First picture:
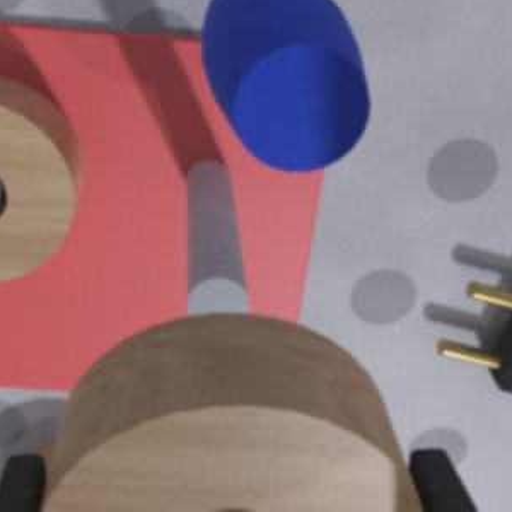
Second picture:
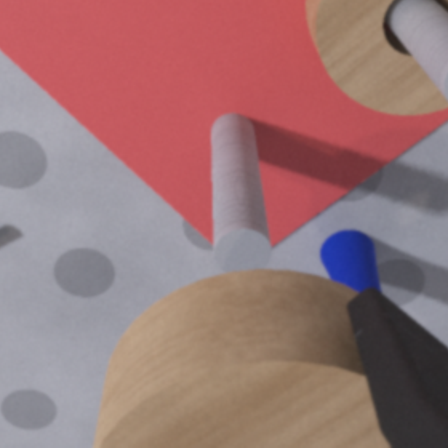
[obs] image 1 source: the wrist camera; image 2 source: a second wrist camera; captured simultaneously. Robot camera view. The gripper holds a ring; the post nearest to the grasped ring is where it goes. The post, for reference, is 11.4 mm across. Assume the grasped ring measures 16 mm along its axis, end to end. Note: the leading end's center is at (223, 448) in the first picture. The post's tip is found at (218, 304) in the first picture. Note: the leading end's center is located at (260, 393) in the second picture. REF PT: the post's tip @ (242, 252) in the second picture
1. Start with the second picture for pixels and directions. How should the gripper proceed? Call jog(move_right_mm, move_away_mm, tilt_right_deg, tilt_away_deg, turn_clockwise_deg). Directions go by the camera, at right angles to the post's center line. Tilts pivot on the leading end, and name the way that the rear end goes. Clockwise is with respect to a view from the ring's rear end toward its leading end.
jog(-0.9, 0.2, 0, 0, 0)
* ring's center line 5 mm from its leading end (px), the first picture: (225, 478)
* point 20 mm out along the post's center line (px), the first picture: (223, 382)
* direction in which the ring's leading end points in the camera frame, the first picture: [-0.01, -0.36, 0.93]
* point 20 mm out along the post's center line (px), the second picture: (249, 328)
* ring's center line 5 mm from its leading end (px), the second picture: (262, 421)
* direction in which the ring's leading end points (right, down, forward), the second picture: [-0.02, -0.38, 0.93]
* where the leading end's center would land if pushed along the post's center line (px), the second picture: (247, 251)
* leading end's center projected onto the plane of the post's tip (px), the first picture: (214, 302)

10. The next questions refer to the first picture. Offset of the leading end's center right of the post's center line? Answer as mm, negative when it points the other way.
-1

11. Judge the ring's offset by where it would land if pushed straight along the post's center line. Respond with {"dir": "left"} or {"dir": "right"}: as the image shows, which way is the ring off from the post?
{"dir": "left"}
